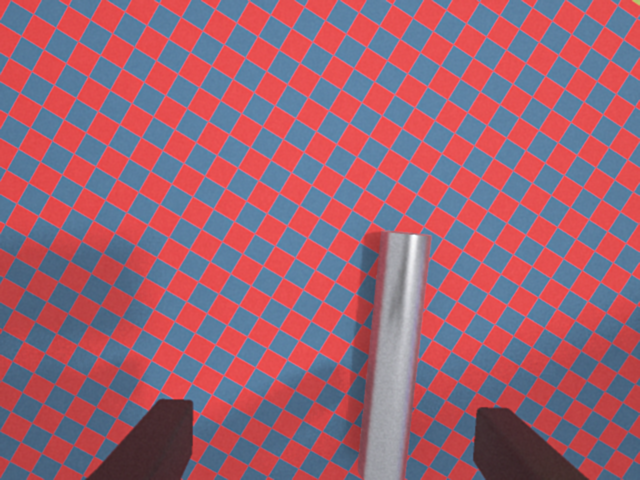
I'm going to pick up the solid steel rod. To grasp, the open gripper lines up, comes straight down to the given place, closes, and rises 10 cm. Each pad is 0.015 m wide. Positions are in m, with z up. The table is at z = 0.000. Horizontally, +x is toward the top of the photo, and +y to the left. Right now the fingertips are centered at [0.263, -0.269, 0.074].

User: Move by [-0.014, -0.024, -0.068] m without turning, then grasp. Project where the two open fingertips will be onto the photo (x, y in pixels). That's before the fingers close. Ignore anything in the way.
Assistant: [295, 373] and [467, 378]

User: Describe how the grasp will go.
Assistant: It's held firmly, and lifts cleanly.

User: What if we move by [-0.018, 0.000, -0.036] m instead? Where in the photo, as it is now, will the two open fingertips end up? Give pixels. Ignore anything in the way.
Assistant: [221, 426] and [432, 431]

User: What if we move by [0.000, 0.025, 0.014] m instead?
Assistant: [60, 463] and [387, 469]
